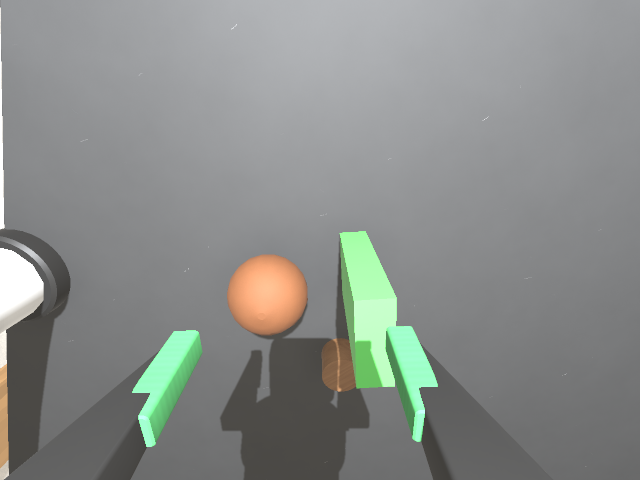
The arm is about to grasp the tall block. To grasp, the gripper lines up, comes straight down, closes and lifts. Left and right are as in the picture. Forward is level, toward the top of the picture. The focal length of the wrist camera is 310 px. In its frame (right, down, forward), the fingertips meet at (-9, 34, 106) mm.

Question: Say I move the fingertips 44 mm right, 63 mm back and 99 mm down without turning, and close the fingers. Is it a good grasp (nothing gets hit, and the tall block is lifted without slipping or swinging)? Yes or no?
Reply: Yes

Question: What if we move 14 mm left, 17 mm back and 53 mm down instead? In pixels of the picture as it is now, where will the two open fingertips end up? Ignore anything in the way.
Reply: (215, 304) and (336, 302)

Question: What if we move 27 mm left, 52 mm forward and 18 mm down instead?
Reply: (121, 182) and (305, 178)

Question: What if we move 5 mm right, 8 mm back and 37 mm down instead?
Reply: (242, 305) and (378, 302)
